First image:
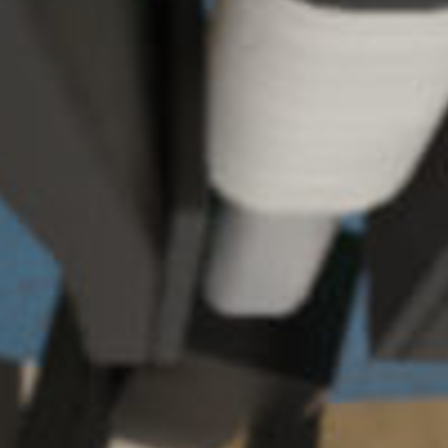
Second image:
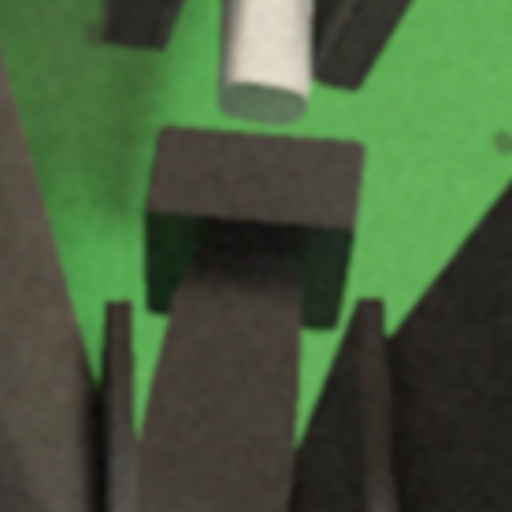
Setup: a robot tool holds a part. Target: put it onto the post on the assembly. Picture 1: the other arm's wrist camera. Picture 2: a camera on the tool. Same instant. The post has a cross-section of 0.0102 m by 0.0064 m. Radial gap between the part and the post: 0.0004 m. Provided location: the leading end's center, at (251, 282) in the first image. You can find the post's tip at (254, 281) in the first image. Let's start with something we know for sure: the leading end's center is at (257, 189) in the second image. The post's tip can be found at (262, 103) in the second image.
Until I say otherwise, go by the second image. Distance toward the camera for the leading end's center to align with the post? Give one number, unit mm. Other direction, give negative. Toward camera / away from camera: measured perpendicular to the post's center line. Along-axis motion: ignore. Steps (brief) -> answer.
The second image: leading end at (257, 189), post at (262, 103)
The first image: leading end at (251, 282), post at (254, 281)
Let g be the gap along the axis, d the offset away from the second image's camera, and s the offset to the right in the second image
s ≈ -0.2 mm
In the second image it looks 8.6 mm out along the axis: 0.79 g + 0.62 d = 8.6
In the first image it looks 0.1 mm out along the axis: 0.29 g - 0.96 d - 0.02 s = 0.1
Solving: g = 8.9 mm, d = 2.6 mm
=> 2.6
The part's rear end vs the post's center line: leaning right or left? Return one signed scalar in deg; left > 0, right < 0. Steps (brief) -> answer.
Leading end at (257, 189)
30 mm back along its center line: (221, 427)
If it were straight, that would be at (248, 439)
The difference has a component of 27.7 px left
At about 9.61 px/mm, that's 27.7 / 9.61 = 2.9 mm
Its rear end leans asin(2.9 / 30) = 6° that way, so its leading end points right
=> 6
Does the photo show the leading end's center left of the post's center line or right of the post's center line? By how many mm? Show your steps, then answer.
Leading end at (257, 189), post at (262, 103)
Gap along the axis ≈ 9.0 mm
Pushed straight on, it lands at (259, 119)
Its miss has a component of 2.2 px left
Scale that way ≈ 9.1 px/mm
Offset = 2.2 / 9.1 = 0.2 mm
=> 0.2 mm left
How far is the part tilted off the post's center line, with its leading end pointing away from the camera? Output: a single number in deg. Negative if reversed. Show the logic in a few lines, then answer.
Leading end at (257, 189)
30 mm back along its center line: (221, 427)
If it were straight, that would be at (248, 439)
The difference has a component of 9.7 px toward the camera
At about 4.35 px/mm, that's 9.7 / 4.35 = 2.2 mm
Its rear end leans asin(2.2 / 30) = 4° that way, so its leading end points away from the camera
=> 4
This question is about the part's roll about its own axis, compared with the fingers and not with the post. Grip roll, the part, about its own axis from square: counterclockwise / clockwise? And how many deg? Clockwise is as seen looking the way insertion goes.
4° counterclockwise
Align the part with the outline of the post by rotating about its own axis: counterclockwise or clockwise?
clockwise
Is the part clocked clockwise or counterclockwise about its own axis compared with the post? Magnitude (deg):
16° counterclockwise
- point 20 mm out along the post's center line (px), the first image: (237, 332)
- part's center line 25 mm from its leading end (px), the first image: (207, 348)
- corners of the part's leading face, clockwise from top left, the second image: (157, 121), (368, 138), (348, 251), (158, 234)
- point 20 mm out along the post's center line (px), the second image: (256, 265)
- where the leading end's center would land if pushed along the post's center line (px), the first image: (259, 257)
